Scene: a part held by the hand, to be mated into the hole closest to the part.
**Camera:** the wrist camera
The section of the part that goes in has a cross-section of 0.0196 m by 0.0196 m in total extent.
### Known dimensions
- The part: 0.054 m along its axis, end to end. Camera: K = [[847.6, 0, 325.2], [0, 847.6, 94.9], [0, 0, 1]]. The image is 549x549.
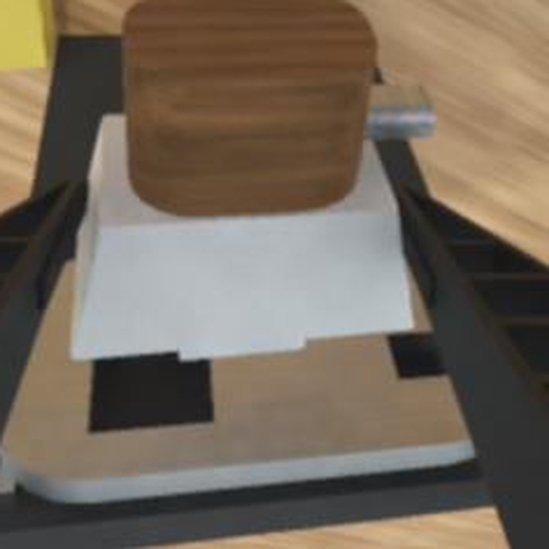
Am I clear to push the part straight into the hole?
Not yet. Move the part 1.47 cm left and 0.79 cm away from the camera. Then guide it straight in.
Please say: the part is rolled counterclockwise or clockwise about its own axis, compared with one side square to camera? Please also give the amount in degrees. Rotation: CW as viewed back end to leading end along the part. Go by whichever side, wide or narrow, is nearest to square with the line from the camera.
8 deg counterclockwise
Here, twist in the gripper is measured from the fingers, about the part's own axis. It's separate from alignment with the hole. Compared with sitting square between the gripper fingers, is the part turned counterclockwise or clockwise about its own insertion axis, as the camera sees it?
Counterclockwise
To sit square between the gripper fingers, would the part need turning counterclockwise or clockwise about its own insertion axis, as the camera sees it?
Clockwise
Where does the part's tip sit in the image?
(236, 309)
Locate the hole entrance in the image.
(151, 376)
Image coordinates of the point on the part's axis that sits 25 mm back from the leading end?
(242, 195)
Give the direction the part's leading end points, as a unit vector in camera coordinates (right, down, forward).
[-0.10, 0.83, 0.55]
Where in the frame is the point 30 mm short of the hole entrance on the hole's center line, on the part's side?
(147, 262)
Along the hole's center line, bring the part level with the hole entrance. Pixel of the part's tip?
(231, 407)
